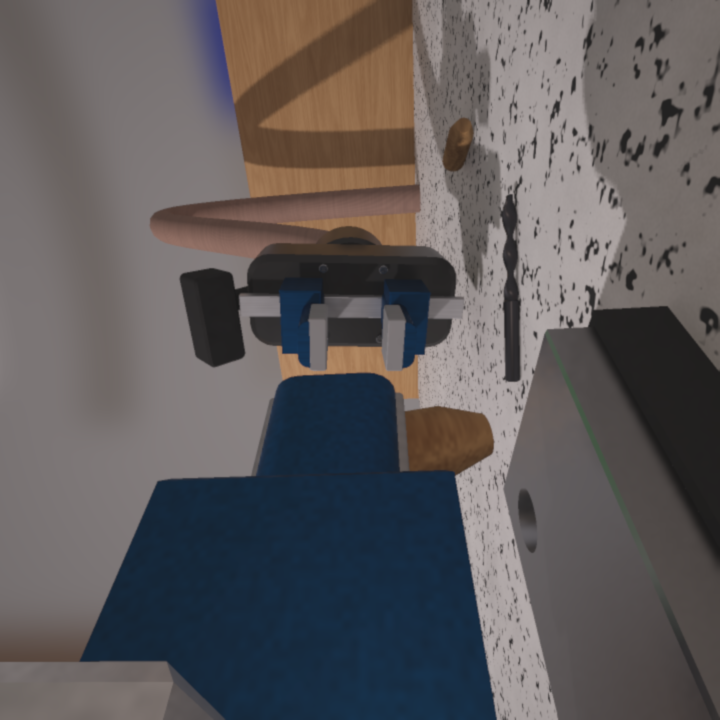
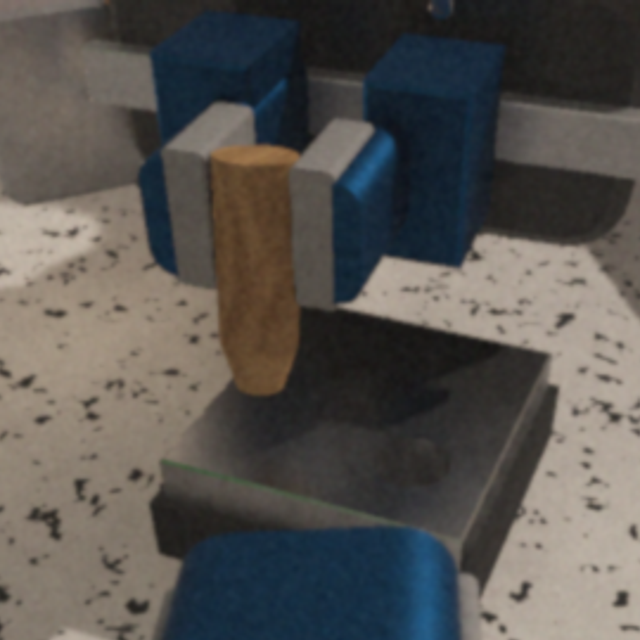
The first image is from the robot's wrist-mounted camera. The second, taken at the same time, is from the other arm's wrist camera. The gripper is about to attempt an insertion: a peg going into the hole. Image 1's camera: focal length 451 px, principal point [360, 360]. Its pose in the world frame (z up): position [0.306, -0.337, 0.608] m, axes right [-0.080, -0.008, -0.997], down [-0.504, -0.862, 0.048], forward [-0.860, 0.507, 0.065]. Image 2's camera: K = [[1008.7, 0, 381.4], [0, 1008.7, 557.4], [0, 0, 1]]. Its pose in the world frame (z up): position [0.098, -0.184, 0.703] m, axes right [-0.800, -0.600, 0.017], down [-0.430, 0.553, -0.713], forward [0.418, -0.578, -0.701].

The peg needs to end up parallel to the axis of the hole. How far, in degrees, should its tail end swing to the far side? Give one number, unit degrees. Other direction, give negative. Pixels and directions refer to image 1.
+7

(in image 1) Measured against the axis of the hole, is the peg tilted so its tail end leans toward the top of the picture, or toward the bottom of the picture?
down

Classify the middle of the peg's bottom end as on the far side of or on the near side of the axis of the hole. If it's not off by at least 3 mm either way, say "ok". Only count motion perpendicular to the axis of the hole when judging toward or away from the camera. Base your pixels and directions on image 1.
near side

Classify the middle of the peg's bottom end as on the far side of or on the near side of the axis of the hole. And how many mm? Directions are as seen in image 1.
near side, 24 mm

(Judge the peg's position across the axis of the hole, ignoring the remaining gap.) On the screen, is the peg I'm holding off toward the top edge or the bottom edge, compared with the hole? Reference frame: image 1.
top

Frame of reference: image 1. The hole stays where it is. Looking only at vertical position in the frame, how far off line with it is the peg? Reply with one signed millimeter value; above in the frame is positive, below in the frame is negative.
+19 mm
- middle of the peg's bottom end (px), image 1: [485, 434]
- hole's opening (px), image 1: [527, 519]
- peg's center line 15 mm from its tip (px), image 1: [416, 446]
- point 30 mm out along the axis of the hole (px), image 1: [406, 522]
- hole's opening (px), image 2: [412, 462]
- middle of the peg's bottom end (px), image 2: [260, 385]
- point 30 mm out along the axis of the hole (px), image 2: [418, 330]
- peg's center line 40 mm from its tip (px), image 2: [256, 170]
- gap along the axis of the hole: 13 mm
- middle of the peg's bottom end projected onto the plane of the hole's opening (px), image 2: [264, 438]
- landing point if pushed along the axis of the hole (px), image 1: [547, 431]
